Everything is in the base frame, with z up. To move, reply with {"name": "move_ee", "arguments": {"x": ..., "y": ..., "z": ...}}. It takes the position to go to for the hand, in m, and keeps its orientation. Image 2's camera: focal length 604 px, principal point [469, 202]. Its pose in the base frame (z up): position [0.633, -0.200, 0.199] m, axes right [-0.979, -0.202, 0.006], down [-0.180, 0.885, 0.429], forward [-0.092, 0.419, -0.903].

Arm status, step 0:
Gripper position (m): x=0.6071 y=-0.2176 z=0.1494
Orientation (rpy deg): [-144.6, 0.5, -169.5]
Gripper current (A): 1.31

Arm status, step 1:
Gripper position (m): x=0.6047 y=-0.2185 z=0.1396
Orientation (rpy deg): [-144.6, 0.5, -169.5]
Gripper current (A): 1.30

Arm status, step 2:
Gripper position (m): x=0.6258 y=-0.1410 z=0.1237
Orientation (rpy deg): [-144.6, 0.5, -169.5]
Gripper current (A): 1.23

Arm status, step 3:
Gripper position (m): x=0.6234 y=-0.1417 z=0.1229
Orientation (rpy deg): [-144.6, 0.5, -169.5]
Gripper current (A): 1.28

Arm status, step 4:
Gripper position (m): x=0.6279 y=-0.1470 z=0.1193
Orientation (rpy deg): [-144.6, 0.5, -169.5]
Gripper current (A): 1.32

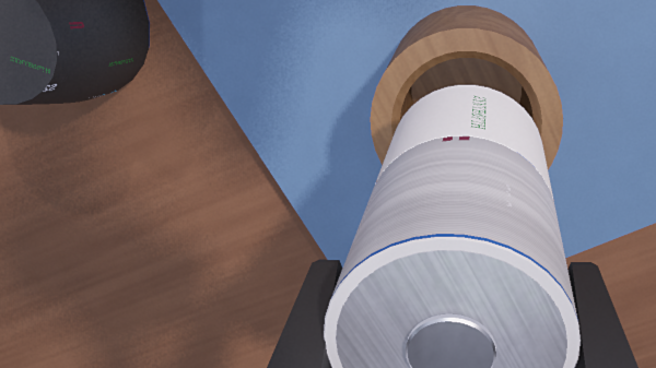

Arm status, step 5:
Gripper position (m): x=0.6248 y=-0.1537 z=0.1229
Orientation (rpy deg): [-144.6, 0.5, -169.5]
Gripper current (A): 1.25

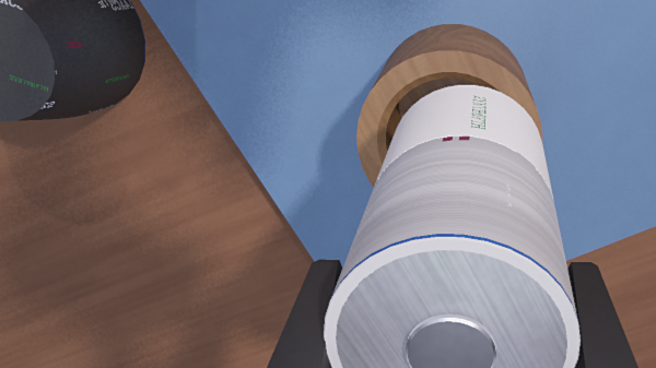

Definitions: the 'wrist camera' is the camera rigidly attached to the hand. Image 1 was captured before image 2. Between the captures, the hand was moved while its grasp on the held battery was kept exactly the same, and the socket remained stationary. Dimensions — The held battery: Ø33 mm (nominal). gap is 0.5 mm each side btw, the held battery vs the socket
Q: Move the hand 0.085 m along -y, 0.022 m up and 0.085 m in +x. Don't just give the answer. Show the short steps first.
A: Now at x=0.6248 y=-0.1537 z=0.1229
Move by x=0.0850 y=-0.0850 z=0.0220
x: 0.6248 + 0.0850 = 0.7098
y: -0.1537 - 0.0850 = -0.2387
z: 0.1229 + 0.0220 = 0.1449
Answer: {"name": "move_ee", "arguments": {"x": 0.7098, "y": -0.2387, "z": 0.1449}}
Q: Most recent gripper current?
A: 1.25 A
